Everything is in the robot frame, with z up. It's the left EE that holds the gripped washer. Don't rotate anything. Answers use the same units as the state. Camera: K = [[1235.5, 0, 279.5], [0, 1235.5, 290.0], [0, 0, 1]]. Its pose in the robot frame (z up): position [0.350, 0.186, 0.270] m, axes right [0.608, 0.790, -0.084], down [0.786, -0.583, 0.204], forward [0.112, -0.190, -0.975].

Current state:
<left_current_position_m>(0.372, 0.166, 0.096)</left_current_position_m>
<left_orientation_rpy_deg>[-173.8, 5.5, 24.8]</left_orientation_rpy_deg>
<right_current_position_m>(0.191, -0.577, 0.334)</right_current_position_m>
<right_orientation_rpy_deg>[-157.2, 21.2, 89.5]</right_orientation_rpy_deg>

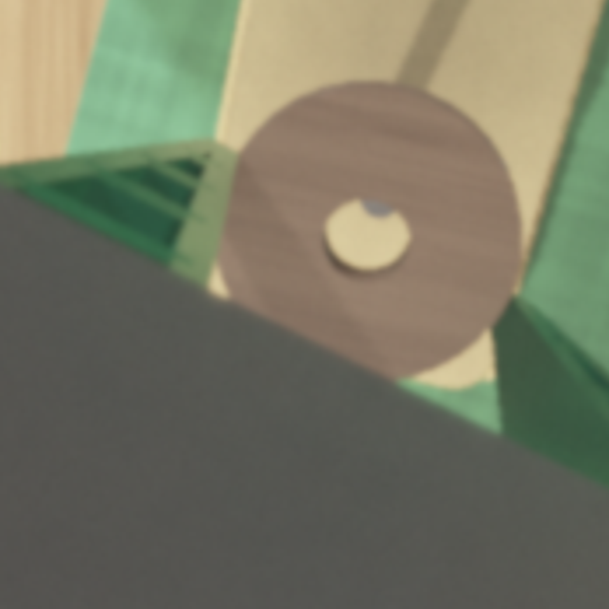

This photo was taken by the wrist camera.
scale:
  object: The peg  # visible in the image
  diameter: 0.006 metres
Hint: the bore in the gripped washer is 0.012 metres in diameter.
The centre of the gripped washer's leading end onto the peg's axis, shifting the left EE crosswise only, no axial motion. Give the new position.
(0.371, 0.168, 0.096)
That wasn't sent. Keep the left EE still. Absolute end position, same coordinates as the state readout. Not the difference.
(0.372, 0.166, 0.096)
